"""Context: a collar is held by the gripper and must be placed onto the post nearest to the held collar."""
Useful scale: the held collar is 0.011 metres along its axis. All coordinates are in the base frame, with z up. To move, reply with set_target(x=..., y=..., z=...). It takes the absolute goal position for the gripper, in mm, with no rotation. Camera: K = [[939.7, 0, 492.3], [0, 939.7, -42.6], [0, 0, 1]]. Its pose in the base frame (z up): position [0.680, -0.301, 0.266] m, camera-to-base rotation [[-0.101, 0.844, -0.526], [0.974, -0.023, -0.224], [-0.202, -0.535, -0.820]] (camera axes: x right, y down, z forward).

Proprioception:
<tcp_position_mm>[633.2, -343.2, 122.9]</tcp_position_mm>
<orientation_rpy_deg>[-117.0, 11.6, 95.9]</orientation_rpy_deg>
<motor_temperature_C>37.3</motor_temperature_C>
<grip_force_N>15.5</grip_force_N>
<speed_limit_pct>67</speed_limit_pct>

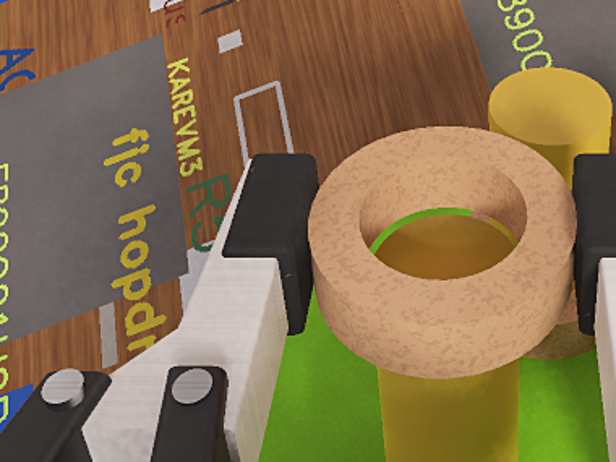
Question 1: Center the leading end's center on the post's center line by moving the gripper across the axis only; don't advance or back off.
set_target(x=629.9, y=-344.1, z=121.3)
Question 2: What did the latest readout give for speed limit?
67%
